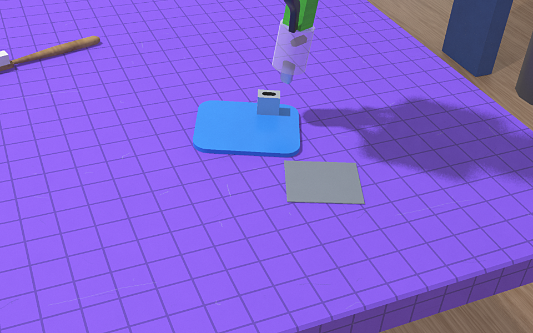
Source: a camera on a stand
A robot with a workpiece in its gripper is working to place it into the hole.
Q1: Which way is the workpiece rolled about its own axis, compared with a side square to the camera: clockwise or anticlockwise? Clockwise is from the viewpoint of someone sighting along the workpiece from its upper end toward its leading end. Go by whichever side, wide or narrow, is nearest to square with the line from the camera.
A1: Clockwise

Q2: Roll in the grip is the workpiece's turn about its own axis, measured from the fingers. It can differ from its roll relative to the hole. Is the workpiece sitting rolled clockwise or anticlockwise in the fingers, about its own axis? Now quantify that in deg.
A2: Hard to tell from this view: probably between 19° clockwise and 14° anticlockwise. I'd look again from closer, or from another side.

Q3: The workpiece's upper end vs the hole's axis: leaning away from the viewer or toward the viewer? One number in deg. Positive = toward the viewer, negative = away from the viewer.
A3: -3

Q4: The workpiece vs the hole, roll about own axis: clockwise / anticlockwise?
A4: Clockwise
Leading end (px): x=285, y=81
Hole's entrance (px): x=269, y=93
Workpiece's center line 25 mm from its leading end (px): x=291, y=53
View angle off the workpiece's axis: 63°
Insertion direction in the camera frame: [-0.06, 0.79, 0.61]

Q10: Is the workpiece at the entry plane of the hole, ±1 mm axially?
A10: No
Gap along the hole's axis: 12.2 mm
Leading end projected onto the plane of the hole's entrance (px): x=284, y=95
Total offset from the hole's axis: 12.4 mm
